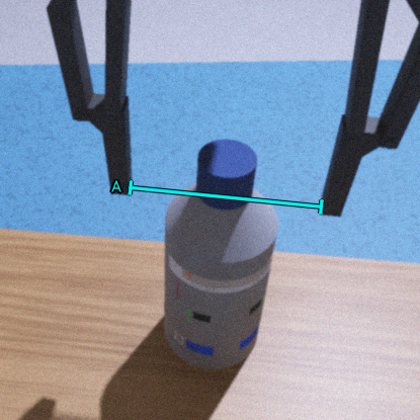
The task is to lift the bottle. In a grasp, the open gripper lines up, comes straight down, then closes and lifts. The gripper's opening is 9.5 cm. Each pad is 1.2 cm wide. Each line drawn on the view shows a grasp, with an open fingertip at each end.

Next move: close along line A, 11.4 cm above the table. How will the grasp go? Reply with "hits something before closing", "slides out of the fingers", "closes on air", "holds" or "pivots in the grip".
holds
